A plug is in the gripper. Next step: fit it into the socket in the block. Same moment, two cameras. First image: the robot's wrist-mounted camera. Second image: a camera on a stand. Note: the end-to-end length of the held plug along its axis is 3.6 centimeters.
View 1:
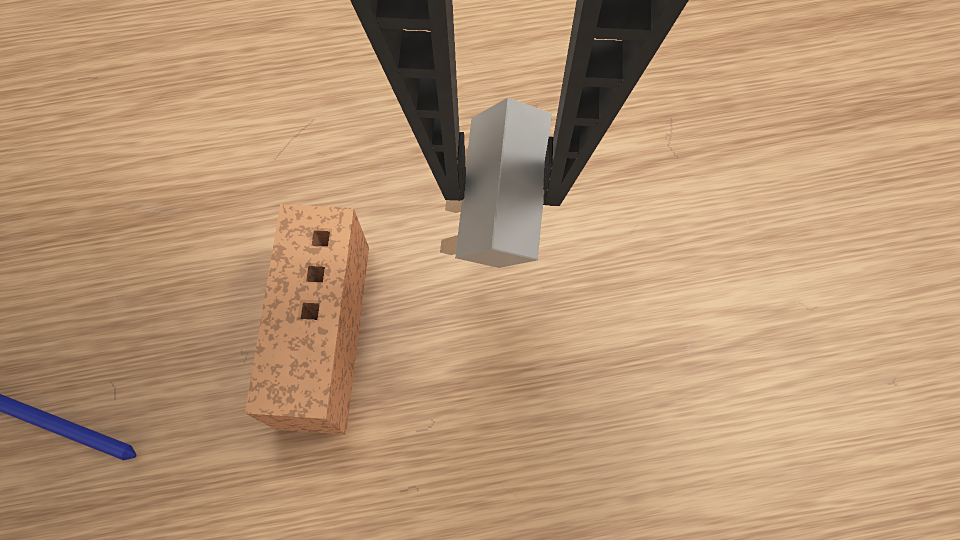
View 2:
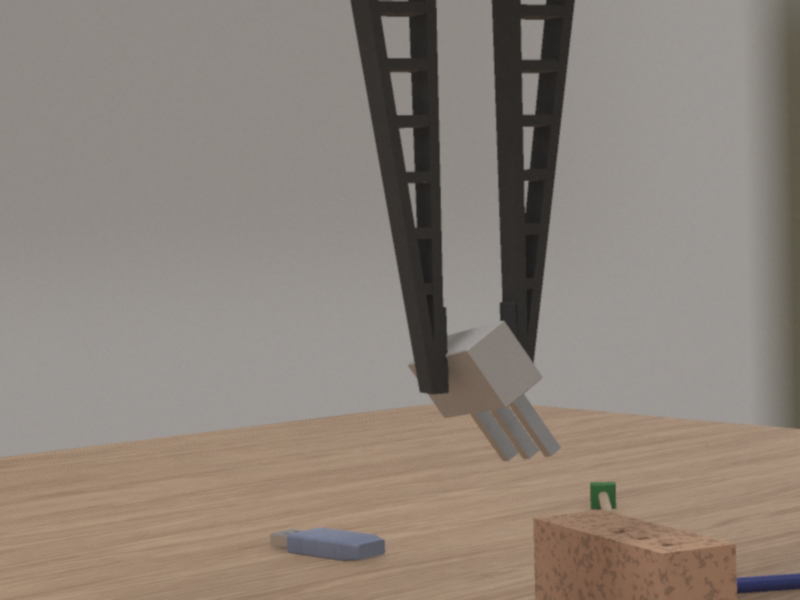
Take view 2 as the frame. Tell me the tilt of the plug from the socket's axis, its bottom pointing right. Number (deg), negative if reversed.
32

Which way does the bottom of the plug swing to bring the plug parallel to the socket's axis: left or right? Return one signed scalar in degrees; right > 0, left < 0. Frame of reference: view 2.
-32

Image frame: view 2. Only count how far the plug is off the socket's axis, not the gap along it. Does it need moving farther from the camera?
Yes.

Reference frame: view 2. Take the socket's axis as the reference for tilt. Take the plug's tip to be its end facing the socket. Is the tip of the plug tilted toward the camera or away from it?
away
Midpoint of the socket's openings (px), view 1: (315, 273)
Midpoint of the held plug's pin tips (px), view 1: (451, 205)
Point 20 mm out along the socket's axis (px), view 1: (300, 249)
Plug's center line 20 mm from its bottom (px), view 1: (488, 191)
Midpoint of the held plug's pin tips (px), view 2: (531, 454)
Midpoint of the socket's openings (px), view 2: (643, 536)
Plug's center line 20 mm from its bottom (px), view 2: (488, 392)
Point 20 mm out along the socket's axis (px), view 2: (641, 465)
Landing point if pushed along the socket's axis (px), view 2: (534, 561)
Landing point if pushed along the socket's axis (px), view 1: (454, 243)

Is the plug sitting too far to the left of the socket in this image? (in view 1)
No

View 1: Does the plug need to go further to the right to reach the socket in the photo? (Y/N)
N
